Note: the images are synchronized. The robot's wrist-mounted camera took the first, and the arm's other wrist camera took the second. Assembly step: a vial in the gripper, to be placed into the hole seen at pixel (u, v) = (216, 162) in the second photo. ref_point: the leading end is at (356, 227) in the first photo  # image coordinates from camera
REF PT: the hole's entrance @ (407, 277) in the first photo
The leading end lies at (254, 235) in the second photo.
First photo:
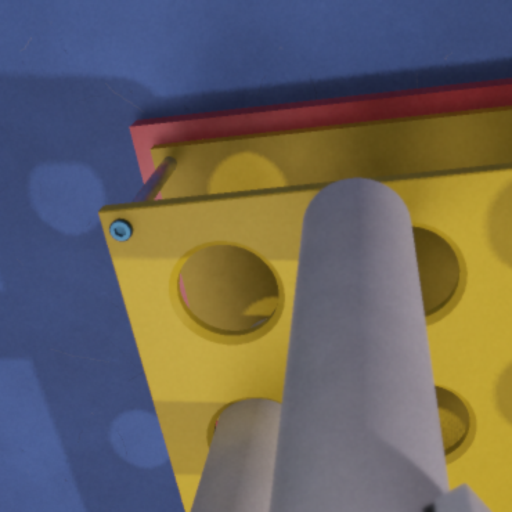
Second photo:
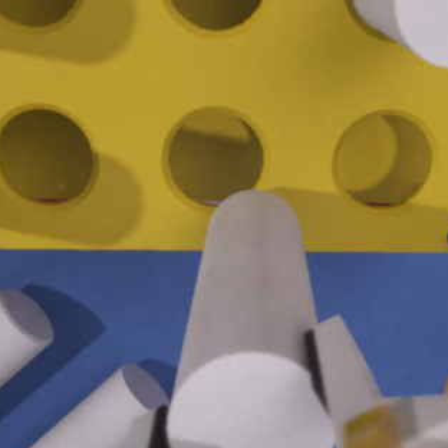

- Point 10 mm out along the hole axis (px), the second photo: (215, 170)
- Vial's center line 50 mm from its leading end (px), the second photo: (253, 286)
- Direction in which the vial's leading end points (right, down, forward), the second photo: [-0.01, -0.38, 0.93]
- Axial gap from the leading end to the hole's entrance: 9.0 mm
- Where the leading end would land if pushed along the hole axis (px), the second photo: (253, 226)
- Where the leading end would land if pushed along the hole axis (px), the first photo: (358, 215)
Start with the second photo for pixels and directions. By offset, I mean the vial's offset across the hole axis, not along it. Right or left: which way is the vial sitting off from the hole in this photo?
right
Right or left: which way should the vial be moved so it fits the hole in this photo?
left
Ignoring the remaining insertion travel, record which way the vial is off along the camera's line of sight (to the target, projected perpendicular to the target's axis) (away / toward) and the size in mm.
Away, 20.6 mm
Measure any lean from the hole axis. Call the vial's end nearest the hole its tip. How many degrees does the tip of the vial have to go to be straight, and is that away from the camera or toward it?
3°, toward the camera
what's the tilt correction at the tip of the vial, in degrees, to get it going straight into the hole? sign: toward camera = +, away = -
+3°
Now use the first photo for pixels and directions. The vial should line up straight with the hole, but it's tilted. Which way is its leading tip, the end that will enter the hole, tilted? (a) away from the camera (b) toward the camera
b
